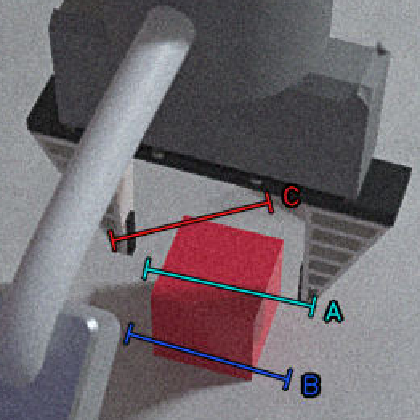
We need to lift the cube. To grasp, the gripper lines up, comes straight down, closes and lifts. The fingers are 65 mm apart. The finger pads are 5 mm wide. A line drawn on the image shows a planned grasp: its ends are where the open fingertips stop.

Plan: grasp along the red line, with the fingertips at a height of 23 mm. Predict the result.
The fingers miss it, and close on air.
